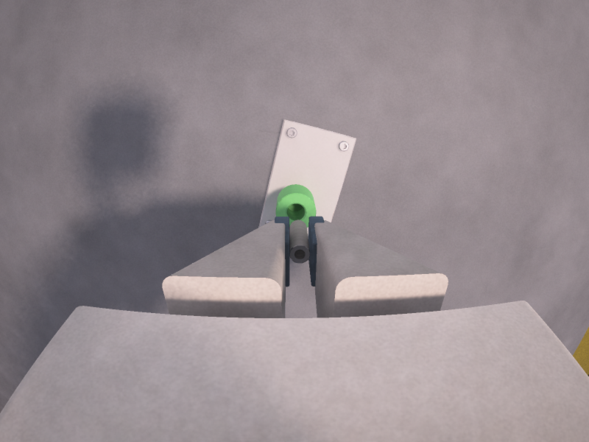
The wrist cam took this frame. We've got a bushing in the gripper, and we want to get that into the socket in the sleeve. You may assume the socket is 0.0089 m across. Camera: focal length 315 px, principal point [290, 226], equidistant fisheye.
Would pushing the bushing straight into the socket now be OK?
Not yet. Tilt the bushing's rear end 4° away from the camera, pivoting on its leading end. Move the bushing 0.7 mm left and 4.2 mm toward the camera. Then guide it straight in.
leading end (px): [298, 228]
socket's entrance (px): [296, 212]
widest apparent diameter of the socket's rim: 18 px
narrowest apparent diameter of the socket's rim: 17 px
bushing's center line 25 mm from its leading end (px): [299, 250]
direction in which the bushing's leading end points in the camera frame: [0.00, -0.34, 0.94]
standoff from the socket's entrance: 8.9 mm
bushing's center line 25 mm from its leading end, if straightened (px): [299, 253]
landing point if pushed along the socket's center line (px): [297, 220]
